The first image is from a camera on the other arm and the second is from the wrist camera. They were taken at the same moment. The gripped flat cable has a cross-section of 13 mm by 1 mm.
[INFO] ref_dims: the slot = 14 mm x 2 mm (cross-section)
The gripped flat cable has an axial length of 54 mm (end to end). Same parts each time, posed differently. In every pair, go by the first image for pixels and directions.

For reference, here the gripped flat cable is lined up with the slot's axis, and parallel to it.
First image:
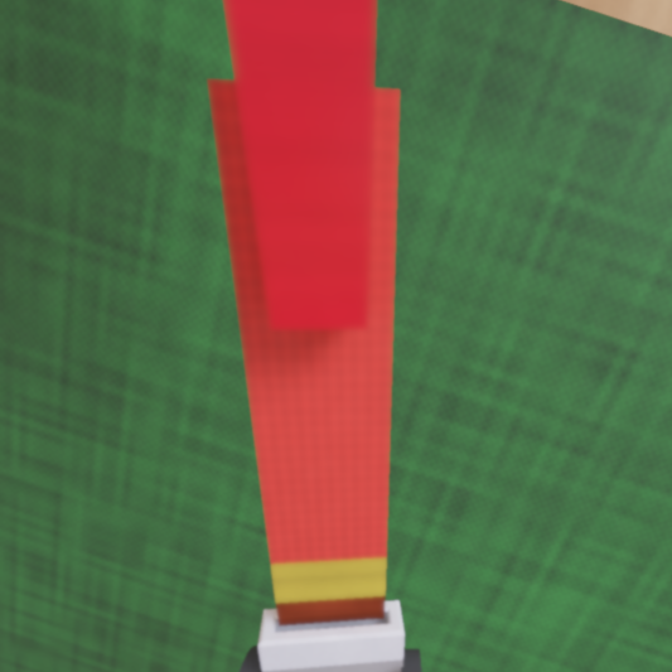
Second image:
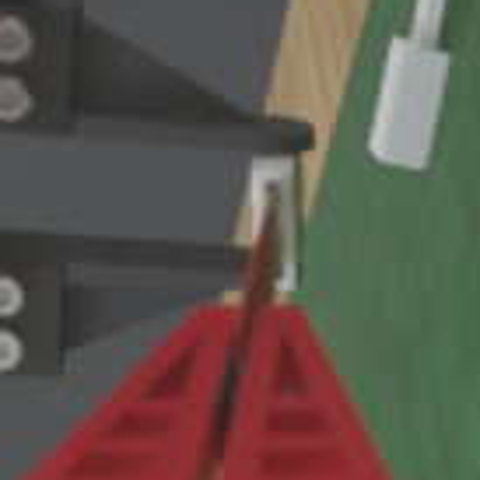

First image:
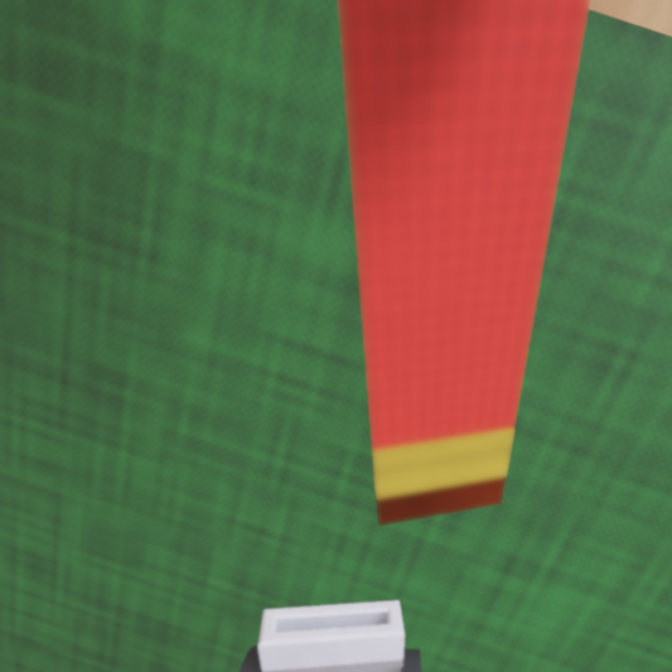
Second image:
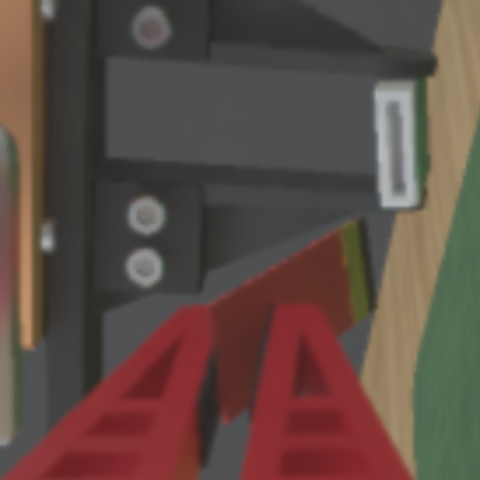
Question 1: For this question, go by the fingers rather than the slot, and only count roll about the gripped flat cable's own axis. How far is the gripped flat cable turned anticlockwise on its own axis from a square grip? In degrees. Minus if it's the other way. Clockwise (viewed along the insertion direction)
+7
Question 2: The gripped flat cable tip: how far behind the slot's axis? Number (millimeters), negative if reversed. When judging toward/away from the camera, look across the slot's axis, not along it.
-1.5
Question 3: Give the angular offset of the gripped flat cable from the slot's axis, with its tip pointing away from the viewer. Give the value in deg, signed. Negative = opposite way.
+11
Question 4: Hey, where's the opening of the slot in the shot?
[332, 619]
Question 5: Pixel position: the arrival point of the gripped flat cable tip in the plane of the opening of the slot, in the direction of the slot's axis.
[428, 631]
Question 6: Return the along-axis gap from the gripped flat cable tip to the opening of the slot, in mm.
18.4

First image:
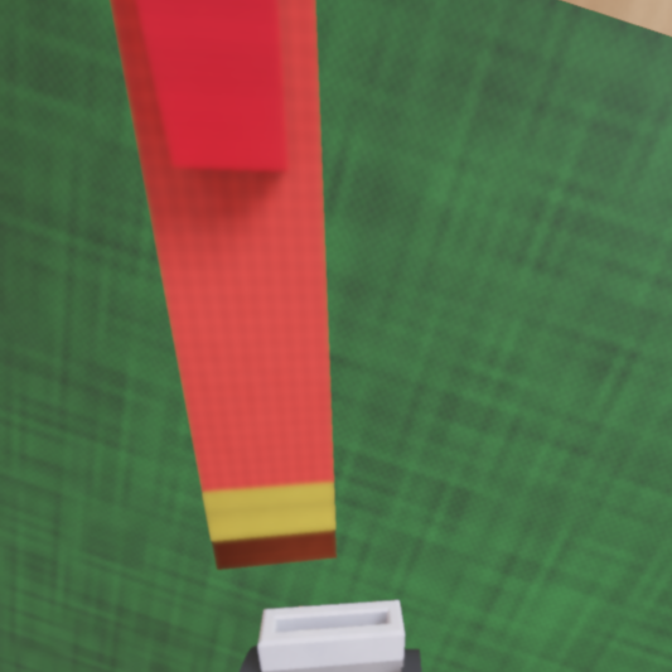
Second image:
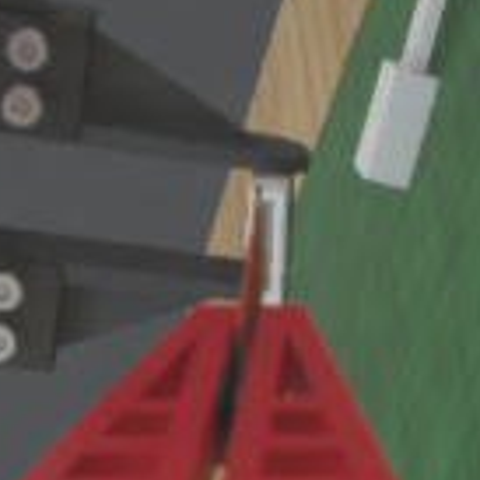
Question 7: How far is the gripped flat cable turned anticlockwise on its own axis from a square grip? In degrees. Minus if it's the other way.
0
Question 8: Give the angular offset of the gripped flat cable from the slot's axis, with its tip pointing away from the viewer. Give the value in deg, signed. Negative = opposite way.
-2
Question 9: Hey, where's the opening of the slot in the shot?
[332, 619]
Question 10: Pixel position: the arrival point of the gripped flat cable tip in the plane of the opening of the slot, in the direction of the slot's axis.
[285, 623]
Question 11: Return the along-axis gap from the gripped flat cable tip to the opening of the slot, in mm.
10.4
